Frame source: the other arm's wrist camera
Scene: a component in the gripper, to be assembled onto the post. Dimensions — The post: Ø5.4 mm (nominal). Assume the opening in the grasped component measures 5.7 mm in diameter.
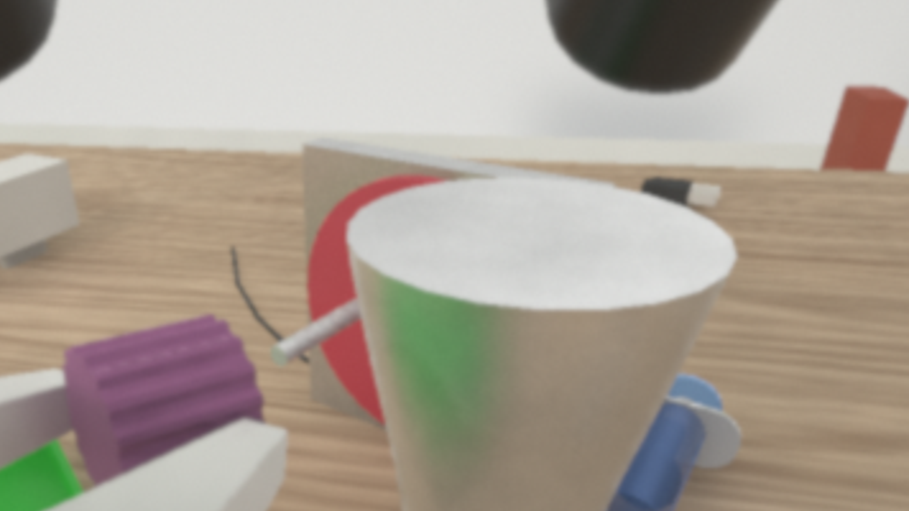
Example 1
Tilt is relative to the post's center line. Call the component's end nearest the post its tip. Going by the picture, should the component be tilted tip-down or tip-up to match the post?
tip-up

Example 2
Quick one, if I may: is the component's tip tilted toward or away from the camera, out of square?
Toward

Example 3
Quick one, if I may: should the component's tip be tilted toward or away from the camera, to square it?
Away

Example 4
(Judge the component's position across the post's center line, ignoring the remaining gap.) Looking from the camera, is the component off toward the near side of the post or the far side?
Near side

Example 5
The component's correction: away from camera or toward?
Away from the camera.

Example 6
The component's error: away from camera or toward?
Toward the camera.
